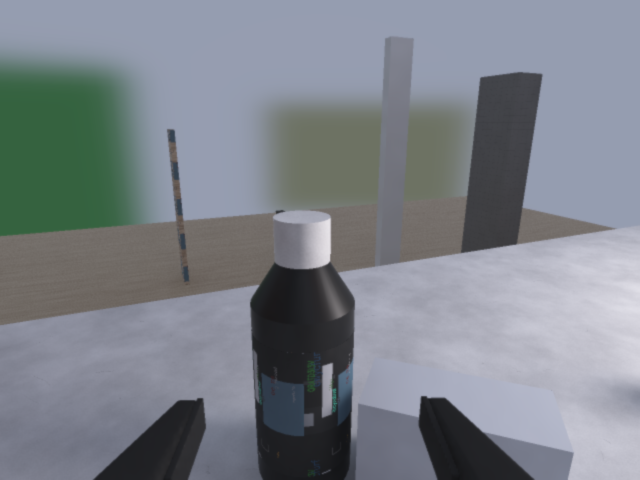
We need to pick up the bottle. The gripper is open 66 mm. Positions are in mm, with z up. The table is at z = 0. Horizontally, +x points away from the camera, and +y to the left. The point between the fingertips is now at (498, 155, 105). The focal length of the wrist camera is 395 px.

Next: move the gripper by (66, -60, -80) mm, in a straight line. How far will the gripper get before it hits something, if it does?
About 75 mm

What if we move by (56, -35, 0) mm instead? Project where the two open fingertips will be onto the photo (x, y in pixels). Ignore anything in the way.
(319, 323) and (467, 322)

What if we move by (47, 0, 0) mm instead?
(236, 333) and (392, 332)
